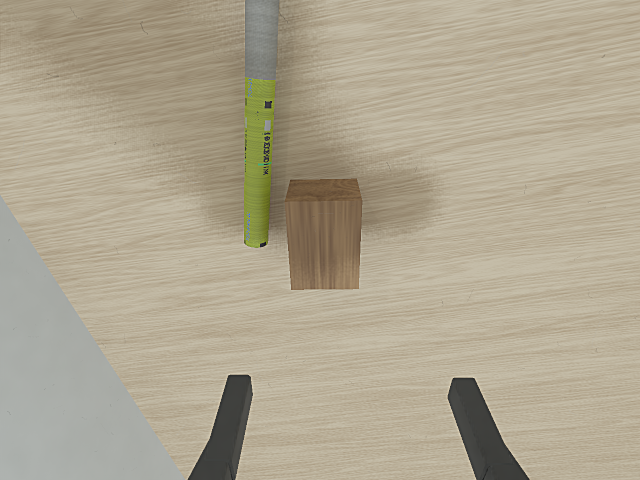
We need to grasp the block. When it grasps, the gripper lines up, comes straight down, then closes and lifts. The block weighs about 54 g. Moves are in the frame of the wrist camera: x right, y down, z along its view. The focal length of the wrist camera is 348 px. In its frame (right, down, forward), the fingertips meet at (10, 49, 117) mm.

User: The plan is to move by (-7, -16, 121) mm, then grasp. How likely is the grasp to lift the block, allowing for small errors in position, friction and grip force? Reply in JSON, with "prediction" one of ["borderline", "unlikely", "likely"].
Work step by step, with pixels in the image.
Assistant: Open fingertips: (276, 288) and (373, 289)
Their height above the table: 19 mm
Way in: clear.
Between the pads: nothing. They close 8 mm to the side of it.
Answer: {"prediction": "unlikely"}

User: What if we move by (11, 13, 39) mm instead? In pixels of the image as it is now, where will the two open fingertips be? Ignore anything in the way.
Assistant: (293, 378) and (440, 379)

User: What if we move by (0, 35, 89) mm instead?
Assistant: (281, 380) and (393, 382)

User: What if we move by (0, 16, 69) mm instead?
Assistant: (277, 361) and (401, 363)

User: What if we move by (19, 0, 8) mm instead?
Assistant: (308, 375) and (493, 378)

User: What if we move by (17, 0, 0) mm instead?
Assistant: (302, 384) and (499, 387)

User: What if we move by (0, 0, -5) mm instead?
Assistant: (248, 391) and (455, 394)

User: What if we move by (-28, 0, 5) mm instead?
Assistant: (176, 377) and (365, 380)
